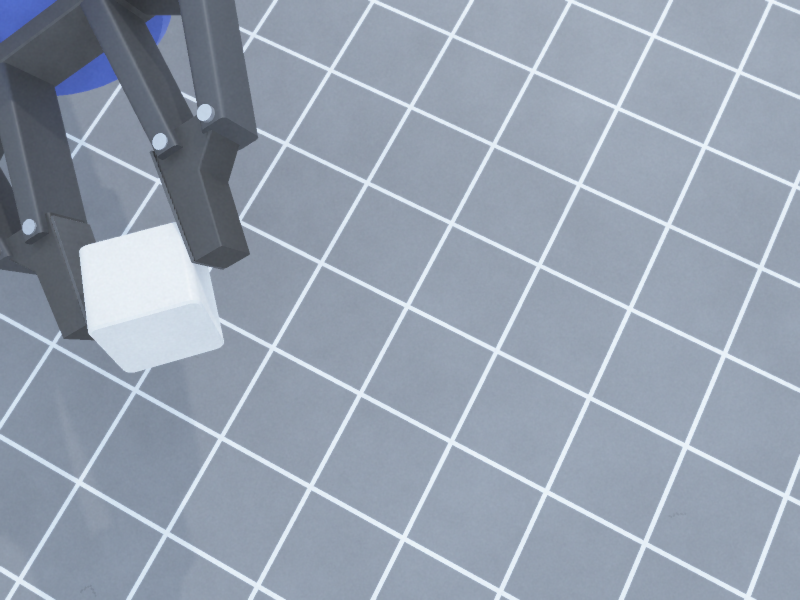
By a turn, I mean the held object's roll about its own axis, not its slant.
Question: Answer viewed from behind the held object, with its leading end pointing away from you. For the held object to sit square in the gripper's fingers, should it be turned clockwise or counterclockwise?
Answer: Clockwise
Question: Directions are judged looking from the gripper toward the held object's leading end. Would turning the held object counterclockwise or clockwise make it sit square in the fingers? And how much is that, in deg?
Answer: Clockwise, 24°
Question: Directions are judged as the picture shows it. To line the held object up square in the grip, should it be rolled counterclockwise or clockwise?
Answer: Counterclockwise
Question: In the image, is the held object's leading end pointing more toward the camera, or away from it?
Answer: Toward
